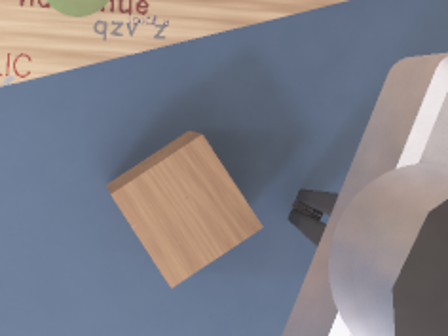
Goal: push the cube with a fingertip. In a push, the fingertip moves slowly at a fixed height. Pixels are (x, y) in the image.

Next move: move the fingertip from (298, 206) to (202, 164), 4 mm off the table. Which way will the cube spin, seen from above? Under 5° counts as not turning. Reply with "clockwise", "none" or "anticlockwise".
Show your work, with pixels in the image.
In the image, it goes mostly left.
The center of mass is at (180, 205). Projected to the push's height, it's at (176, 200).
The push's line passes above the center of mass.
Pushing left, above the center of mass, turns it counterclockwise.
Answer: anticlockwise
